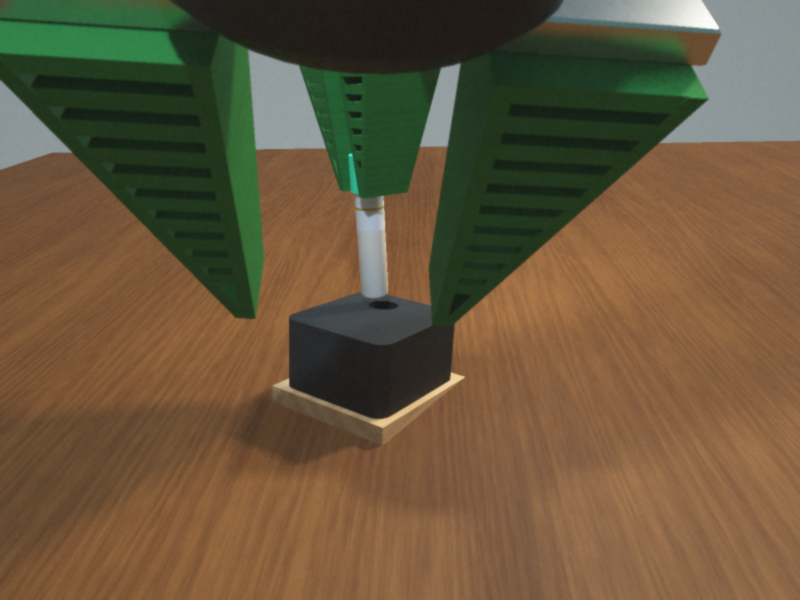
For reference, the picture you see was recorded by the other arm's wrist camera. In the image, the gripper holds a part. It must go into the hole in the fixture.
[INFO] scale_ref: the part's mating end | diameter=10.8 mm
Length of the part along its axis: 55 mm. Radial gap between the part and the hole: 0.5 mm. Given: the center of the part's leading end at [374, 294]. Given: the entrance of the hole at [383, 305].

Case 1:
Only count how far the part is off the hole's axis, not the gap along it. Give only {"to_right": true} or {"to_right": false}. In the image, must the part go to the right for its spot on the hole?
{"to_right": true}
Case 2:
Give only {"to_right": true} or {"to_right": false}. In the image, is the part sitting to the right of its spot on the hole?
{"to_right": false}
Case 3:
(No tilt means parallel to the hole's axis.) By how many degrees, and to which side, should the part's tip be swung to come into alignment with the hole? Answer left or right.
5.3 degrees, left
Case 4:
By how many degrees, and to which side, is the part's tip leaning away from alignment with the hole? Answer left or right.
5.3 degrees, right
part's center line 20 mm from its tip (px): [371, 245]
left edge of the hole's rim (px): [368, 304]
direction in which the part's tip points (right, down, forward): [0.05, 0.94, 0.34]
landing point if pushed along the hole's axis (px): [374, 304]
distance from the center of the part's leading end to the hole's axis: 3.6 mm
